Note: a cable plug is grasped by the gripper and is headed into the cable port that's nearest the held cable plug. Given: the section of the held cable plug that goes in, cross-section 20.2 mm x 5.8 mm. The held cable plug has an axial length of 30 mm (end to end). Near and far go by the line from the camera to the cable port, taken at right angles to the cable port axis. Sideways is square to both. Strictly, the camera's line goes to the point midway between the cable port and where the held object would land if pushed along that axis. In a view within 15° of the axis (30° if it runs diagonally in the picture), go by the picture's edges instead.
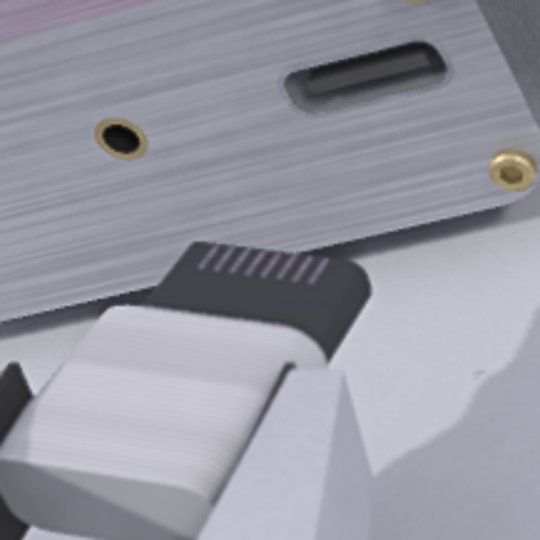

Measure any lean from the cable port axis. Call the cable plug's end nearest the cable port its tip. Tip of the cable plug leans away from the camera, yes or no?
No

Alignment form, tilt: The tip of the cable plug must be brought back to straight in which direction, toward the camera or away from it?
The tip must be brought back 8.1° away from the camera.

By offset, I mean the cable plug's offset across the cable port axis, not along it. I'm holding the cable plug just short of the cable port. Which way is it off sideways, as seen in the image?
Right.

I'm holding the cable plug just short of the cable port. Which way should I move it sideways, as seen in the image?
Left.

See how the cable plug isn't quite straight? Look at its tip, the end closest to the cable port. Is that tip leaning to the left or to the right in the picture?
Right

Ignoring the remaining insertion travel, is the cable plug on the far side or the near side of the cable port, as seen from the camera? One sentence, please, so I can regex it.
It is on the far side.

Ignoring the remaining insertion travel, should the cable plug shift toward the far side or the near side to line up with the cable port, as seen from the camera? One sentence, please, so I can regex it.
It should shift toward the near side.

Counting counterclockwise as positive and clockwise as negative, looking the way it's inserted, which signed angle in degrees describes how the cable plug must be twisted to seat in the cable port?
15.9°

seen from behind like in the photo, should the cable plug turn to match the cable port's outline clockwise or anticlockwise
anticlockwise
